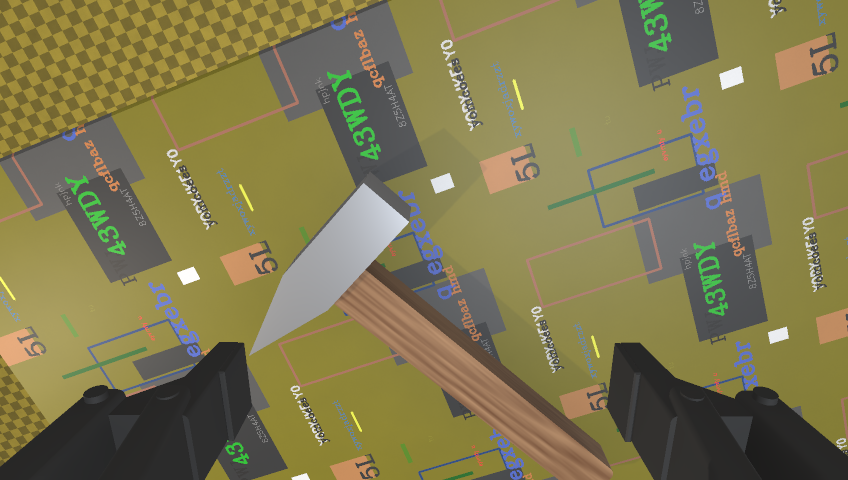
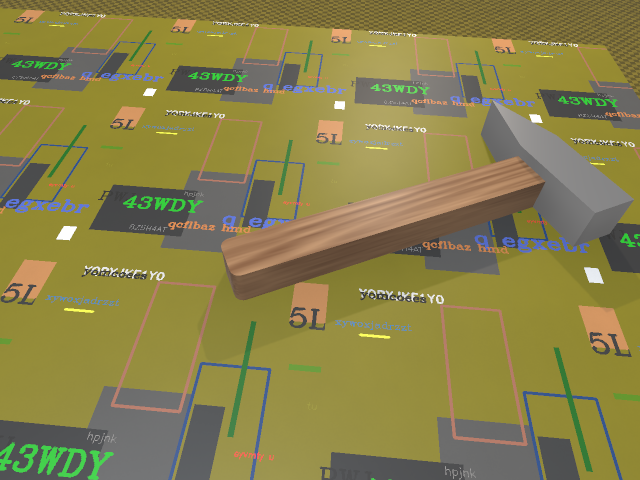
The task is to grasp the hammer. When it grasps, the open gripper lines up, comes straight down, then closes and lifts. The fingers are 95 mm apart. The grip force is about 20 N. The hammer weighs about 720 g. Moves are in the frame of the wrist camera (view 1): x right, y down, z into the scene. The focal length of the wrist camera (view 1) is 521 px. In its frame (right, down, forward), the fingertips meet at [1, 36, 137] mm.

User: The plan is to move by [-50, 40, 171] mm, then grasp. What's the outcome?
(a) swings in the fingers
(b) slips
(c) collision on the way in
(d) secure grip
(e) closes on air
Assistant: c

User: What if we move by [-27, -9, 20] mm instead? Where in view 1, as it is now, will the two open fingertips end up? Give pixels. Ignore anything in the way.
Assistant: [181, 327] and [495, 327]

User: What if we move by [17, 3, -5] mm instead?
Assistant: [308, 393] and [683, 393]

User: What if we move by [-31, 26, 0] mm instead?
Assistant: [130, 471] and [490, 473]

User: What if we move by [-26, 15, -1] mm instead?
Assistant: [147, 430] and [510, 431]

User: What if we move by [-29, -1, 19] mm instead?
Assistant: [173, 355] and [490, 355]

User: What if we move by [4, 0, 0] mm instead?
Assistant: [263, 374] and [625, 375]

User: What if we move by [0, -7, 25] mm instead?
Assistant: [275, 332] and [581, 333]

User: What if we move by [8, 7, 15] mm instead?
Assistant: [293, 384] and [618, 385]
